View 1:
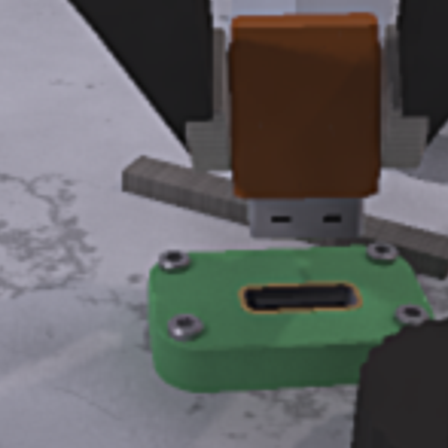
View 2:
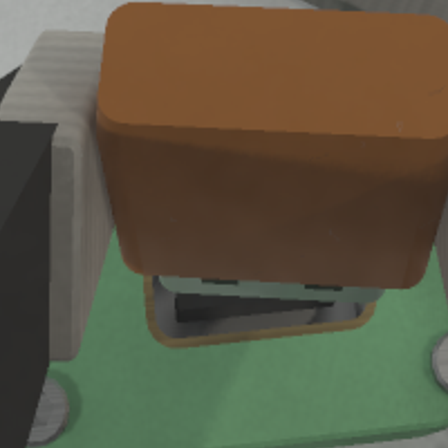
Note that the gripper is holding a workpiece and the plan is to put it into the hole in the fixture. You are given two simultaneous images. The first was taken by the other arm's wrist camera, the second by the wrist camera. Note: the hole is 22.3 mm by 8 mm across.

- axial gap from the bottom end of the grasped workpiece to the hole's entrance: 15.2 mm

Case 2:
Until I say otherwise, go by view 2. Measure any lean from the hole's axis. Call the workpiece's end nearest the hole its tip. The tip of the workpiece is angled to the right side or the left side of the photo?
It is angled to the right side.

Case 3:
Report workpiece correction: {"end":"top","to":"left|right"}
{"end":"top","to":"right"}

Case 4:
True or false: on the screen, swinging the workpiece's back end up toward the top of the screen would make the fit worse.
True
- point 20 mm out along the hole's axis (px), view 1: (307, 209)
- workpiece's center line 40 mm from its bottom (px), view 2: (278, 74)
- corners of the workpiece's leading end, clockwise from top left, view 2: (163, 216), (385, 228), (386, 305), (156, 292)
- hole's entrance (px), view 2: (259, 289)
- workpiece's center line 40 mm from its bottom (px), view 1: (303, 26)
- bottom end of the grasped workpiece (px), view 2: (272, 260)
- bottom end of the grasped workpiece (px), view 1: (306, 231)
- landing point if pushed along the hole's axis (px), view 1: (300, 297)

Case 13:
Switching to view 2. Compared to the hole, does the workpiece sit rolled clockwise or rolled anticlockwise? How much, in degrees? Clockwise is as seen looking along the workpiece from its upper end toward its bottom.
clockwise, 10°

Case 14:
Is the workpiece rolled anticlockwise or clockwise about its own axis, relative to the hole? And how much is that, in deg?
clockwise, 10°
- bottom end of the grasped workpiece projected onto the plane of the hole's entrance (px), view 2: (259, 290)
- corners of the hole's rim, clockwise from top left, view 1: (241, 288), (351, 283), (360, 306), (247, 311)
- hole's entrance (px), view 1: (300, 297)
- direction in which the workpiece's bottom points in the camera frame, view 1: [0.03, 0.94, 0.33]
